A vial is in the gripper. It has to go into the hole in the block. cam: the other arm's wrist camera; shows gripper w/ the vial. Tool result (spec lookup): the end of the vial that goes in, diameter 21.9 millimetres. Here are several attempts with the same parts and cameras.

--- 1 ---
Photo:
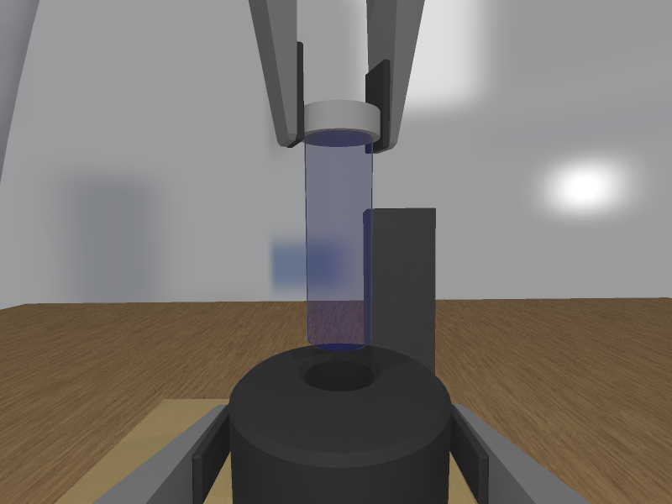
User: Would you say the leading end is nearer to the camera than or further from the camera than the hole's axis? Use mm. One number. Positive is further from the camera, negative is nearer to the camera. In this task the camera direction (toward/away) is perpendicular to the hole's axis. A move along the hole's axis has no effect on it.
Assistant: 0.0

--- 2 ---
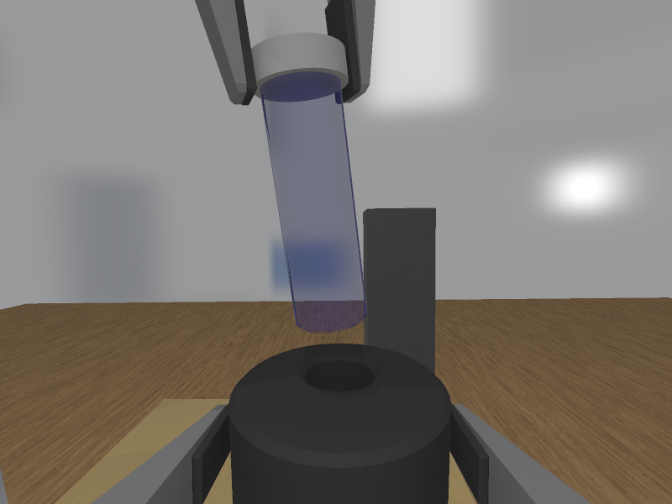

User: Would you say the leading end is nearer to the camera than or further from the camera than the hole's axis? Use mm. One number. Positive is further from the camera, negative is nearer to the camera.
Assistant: -11.2

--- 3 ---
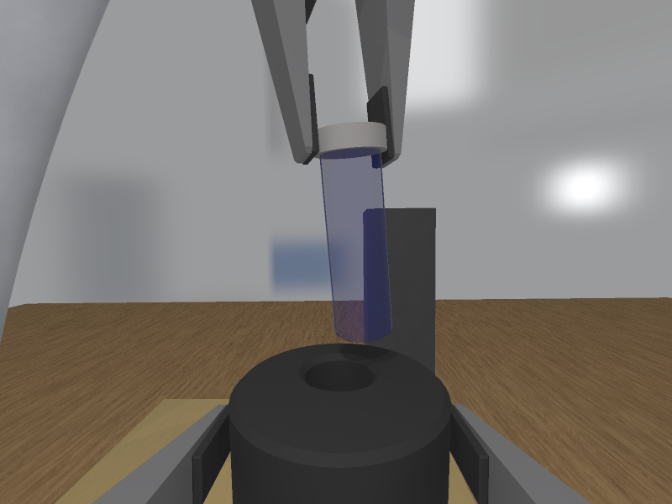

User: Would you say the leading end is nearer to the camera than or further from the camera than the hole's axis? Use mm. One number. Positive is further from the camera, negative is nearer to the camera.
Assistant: +14.6
